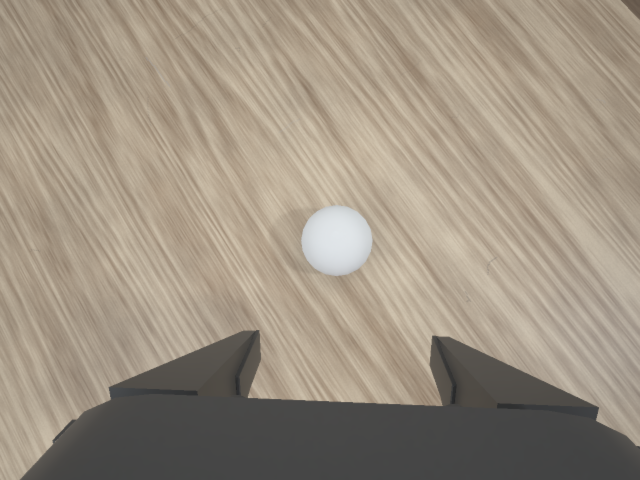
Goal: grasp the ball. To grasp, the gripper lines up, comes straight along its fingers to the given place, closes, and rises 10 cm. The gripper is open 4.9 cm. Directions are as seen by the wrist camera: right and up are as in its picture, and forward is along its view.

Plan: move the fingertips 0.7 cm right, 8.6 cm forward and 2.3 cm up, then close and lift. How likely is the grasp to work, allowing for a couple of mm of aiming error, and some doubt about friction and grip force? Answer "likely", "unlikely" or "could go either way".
could go either way

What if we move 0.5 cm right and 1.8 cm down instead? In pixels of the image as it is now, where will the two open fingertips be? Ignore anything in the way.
(276, 405) and (447, 412)
